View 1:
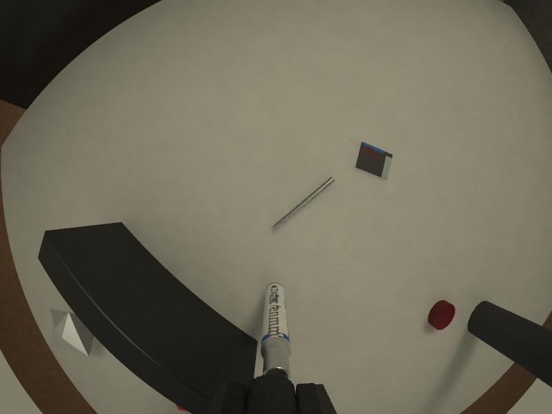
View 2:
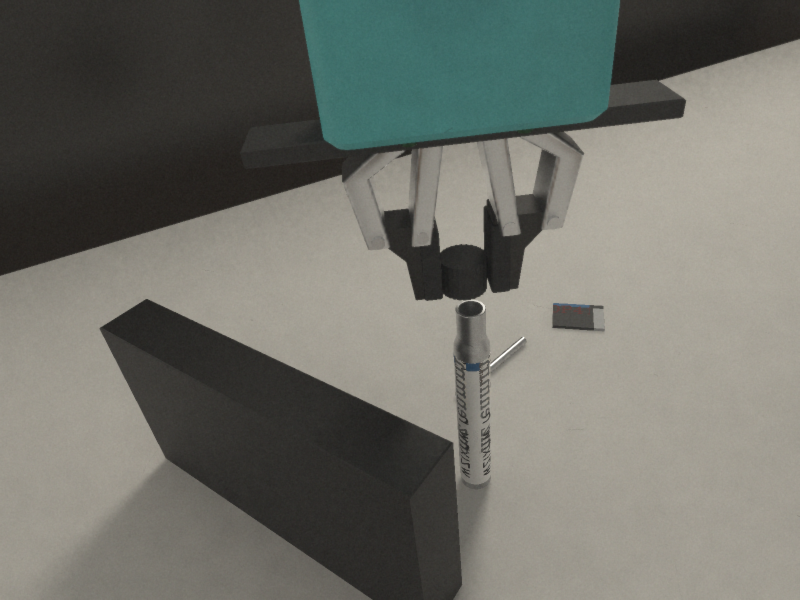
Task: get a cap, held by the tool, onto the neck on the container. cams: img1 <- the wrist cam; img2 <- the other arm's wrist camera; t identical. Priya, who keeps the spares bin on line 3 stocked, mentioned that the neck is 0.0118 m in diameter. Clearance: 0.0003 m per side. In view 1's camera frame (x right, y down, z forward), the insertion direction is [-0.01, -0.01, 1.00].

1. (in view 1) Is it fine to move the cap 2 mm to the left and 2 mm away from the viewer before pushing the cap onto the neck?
No. That move goes the wrong way. Shift the cap 2 mm to the right and 2 mm away from the viewer. Then slide it straight on.
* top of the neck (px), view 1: [276, 376]
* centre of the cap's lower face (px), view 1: [270, 389]
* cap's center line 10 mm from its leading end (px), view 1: [271, 407]
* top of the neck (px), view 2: [470, 308]
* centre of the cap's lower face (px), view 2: [463, 286]
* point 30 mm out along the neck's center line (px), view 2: [468, 242]
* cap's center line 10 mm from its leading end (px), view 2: [462, 264]
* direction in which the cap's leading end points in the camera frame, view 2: [0.08, 0.82, 0.57]
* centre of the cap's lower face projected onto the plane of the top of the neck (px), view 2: [464, 306]
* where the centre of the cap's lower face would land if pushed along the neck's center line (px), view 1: [271, 374]
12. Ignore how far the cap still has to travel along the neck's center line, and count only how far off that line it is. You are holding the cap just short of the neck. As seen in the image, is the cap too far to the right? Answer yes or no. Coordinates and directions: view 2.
No
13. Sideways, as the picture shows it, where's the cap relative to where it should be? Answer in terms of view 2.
Too far left
